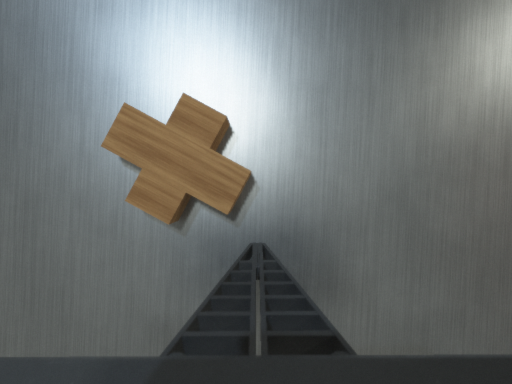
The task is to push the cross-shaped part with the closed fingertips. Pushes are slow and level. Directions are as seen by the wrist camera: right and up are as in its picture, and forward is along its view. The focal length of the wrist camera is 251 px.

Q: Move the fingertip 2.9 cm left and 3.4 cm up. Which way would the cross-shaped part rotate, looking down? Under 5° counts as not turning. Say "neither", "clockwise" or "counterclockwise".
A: neither
